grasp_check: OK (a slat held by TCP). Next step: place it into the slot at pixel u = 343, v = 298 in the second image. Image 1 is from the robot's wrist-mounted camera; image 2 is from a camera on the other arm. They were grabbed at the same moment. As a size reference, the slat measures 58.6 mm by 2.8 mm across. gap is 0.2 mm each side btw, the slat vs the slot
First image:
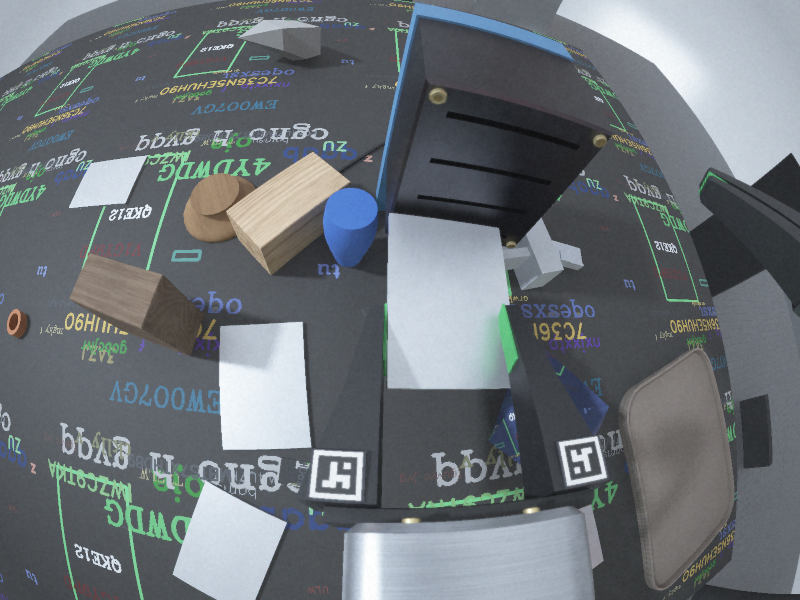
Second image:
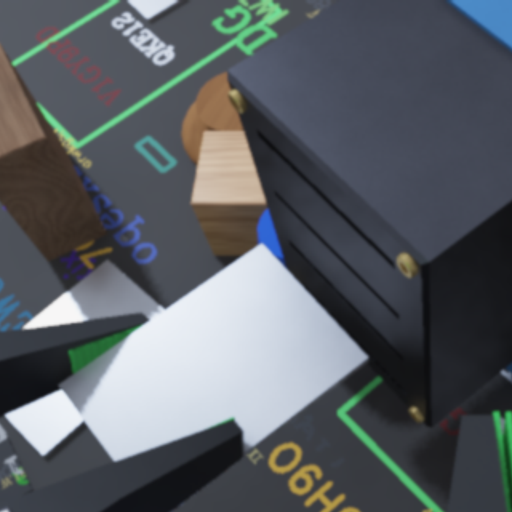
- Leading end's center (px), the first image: (446, 221)
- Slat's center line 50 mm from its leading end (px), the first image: (452, 315)
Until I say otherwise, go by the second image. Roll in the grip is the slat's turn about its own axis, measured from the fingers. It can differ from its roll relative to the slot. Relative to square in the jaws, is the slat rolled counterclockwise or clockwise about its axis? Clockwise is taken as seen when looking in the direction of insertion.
Clockwise
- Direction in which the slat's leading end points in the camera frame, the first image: [0.00, -0.93, 0.36]
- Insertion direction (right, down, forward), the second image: [0.76, -0.60, 0.23]
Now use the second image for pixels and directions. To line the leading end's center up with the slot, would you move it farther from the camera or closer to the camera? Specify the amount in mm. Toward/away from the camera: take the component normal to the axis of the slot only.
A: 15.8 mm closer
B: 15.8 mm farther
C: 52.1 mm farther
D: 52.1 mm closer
A
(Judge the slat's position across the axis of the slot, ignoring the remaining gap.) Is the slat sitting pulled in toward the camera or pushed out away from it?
Pushed out away from the camera, 15.8 mm.
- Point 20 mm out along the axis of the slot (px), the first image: (479, 238)
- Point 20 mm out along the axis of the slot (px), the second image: (294, 334)
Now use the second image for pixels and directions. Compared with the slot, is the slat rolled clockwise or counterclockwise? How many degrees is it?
Clockwise, 2°
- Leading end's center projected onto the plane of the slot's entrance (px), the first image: (445, 213)
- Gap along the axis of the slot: 4.7 mm
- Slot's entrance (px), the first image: (475, 204)
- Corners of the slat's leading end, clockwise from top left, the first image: (389, 212), (498, 227), (496, 230), (388, 215)
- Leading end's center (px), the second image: (314, 300)
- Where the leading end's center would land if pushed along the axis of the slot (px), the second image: (325, 292)
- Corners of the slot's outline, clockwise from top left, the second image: (288, 239), (402, 356), (403, 361), (290, 244)
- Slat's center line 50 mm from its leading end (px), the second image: (193, 388)
